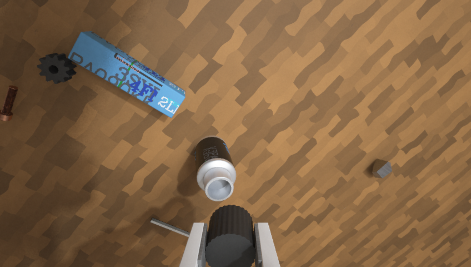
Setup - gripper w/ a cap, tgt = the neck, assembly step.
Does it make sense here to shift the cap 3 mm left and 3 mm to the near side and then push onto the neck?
Not yet. Tilt the cap's rear end 9° right and 7° to the far side, pivoting on its leading end. Then make that move, and push it straight on.
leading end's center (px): [231, 223]
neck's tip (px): [219, 189]
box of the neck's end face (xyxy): [205, 177, 233, 201]
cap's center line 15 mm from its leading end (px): [230, 239]
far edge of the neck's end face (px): [222, 200]
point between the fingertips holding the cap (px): [230, 235]
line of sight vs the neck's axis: 36°
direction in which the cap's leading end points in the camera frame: [0.00, -0.30, 0.95]
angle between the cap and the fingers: 0°
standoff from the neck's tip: 35 mm
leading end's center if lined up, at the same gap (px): [226, 221]
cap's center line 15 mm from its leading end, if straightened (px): [235, 240]
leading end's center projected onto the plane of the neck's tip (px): [223, 191]
